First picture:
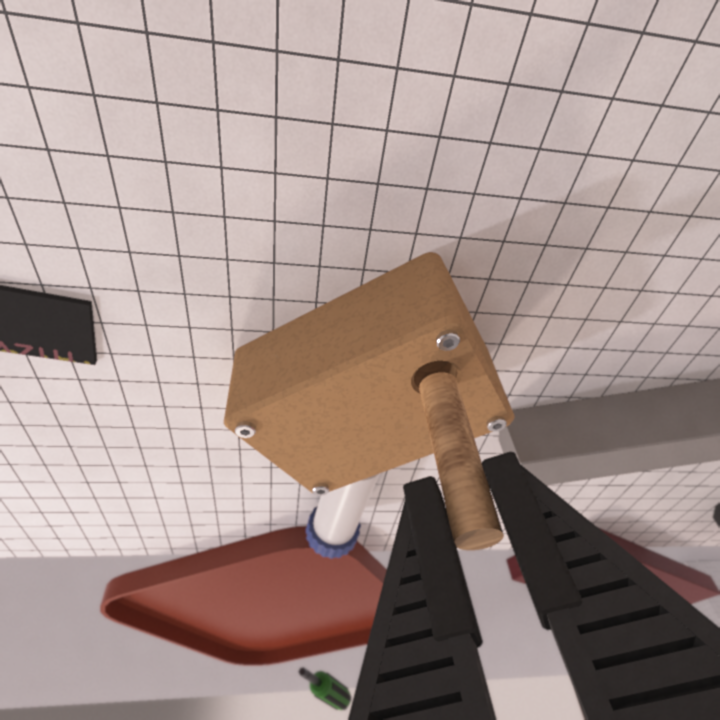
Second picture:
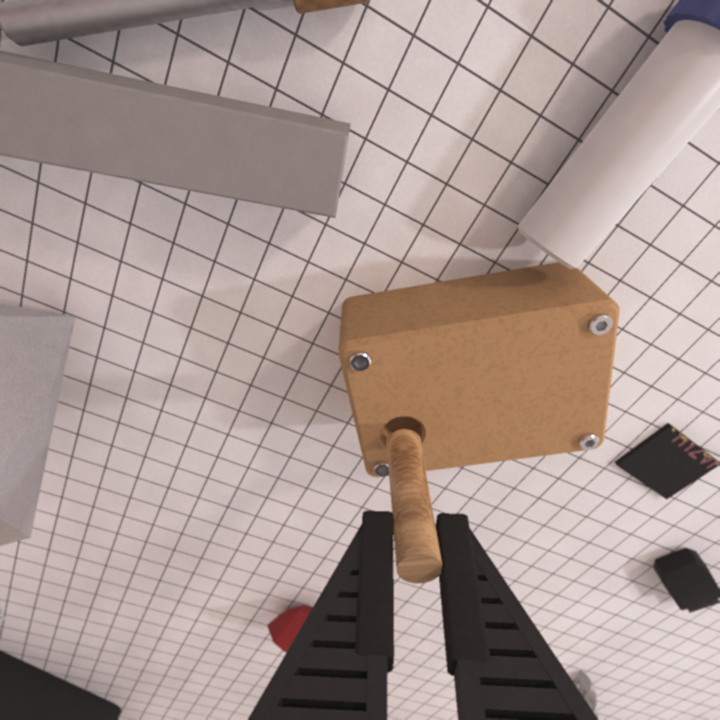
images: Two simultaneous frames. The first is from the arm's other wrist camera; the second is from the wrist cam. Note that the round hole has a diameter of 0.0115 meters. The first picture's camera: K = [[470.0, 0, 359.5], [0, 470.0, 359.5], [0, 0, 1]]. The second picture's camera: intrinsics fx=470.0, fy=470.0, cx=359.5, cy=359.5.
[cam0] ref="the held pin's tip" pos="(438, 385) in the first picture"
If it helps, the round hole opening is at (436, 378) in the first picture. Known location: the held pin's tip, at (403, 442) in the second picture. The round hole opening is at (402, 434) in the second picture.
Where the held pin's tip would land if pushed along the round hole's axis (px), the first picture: (435, 377)
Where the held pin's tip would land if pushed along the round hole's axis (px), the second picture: (402, 435)

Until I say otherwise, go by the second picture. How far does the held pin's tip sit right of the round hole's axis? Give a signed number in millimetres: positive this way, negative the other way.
-0.1
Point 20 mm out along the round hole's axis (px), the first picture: (453, 441)

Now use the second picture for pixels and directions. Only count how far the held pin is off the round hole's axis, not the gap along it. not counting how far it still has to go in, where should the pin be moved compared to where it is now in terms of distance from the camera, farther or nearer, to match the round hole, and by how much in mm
nearer, 0.6 mm

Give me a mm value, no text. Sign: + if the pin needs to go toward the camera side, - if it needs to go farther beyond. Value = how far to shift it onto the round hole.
0.6
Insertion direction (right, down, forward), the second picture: [0.00, -0.52, 0.85]
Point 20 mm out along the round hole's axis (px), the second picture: (409, 486)
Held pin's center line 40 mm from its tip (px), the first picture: (478, 537)
